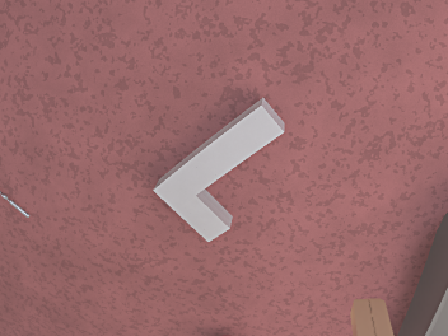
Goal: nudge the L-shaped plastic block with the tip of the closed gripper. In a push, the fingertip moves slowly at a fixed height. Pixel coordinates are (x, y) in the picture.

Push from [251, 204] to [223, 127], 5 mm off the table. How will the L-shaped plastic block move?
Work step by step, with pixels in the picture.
In the picture, it goes mostly up.
The center of mass is at [212, 173].
The push's line passes right of the center of mass.
Pushing up, right of the center of mass, turns it counterclockwise.
Answer: It slides, and turns counterclockwise by about 25° (seen from above).
